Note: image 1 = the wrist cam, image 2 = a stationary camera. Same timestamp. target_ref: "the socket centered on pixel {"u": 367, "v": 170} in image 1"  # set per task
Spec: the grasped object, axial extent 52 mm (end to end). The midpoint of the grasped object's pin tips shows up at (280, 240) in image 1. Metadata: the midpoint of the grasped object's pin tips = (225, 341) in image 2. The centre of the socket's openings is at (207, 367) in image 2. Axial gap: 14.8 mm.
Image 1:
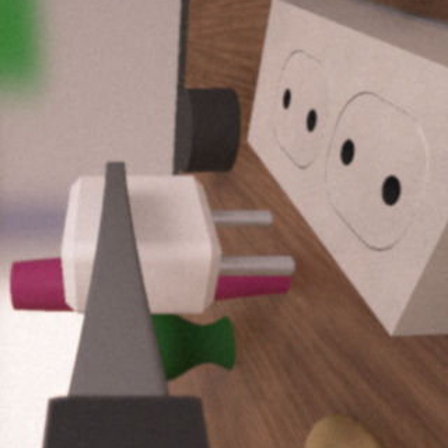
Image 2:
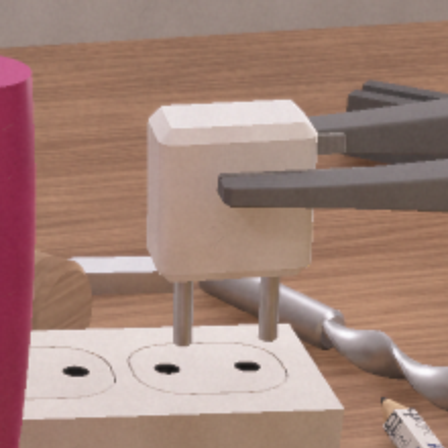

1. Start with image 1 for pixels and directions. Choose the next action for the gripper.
Tilt the grasped object's back end 2.9° closer to the camera, pivoting on its leading end. Twist it 2.7° counterclockwise, as seen from its back end. Shift the grasped object 15.8 mm up in the image and 11.1 mm closer to the camera. Then slide it straight in.
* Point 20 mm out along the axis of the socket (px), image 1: (277, 171)
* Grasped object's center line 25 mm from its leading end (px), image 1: (178, 241)
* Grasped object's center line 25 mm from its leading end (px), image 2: (228, 234)
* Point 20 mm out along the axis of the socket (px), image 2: (214, 286)
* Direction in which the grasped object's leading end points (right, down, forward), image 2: [0.02, 0.86, 0.50]
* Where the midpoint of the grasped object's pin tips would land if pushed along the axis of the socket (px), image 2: (220, 402)
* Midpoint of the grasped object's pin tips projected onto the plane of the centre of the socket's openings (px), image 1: (339, 239)

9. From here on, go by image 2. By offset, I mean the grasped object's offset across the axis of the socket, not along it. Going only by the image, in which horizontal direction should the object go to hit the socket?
Leftward

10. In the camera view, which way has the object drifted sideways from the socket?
To the right

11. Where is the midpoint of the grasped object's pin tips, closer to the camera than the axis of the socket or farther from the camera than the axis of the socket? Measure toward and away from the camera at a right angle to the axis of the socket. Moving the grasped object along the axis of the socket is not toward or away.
Closer

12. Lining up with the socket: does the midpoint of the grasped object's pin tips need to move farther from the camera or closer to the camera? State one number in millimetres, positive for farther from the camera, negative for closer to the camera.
+19.0
